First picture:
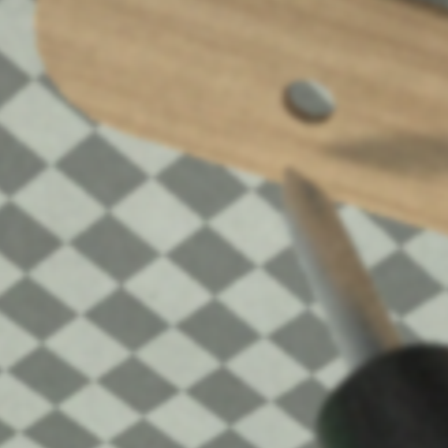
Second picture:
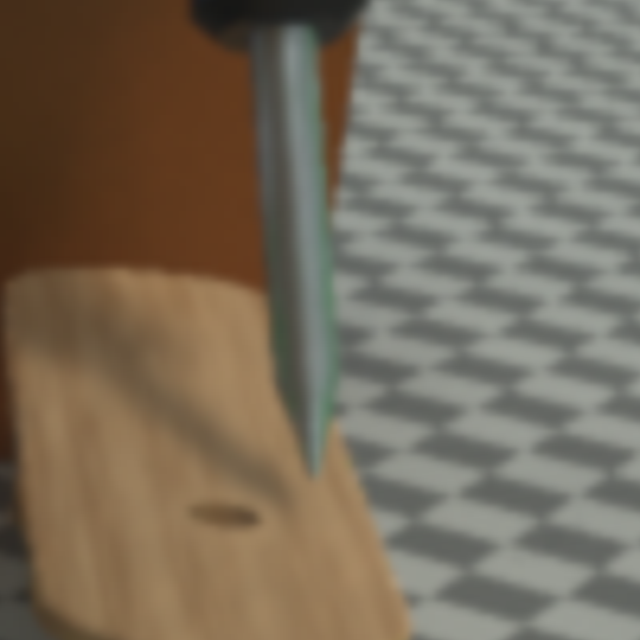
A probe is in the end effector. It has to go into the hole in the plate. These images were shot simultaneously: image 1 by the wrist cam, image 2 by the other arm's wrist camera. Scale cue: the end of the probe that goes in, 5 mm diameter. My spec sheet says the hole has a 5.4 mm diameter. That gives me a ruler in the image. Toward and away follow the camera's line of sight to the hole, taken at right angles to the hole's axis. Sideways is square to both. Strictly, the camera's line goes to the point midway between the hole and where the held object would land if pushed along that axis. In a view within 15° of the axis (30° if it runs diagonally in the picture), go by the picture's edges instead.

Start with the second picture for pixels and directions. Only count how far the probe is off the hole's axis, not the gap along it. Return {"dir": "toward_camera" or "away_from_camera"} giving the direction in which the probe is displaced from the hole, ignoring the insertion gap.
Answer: {"dir": "away_from_camera"}

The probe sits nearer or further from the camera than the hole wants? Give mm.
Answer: Further, 1 mm.

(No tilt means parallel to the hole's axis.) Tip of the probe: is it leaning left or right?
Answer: Right.

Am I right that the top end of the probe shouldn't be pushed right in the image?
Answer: No

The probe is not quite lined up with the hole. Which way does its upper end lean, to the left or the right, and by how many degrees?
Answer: To the left, 11.8°

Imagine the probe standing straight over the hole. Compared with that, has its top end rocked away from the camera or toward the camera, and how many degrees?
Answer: Away from the camera, 30.5 degrees.

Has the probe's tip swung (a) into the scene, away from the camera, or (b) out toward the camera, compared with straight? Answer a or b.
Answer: b

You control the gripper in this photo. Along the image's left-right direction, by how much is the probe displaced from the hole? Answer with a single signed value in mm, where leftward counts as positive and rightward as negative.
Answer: -6 mm
